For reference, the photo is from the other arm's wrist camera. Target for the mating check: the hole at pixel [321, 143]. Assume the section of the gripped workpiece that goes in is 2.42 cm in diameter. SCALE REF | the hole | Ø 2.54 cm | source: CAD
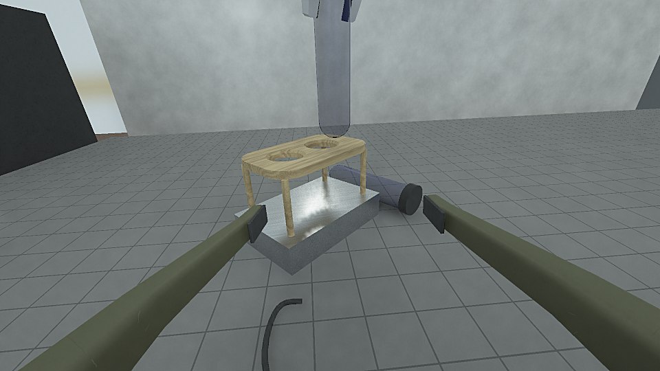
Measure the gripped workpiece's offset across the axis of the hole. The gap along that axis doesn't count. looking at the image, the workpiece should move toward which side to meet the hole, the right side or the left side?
the left side
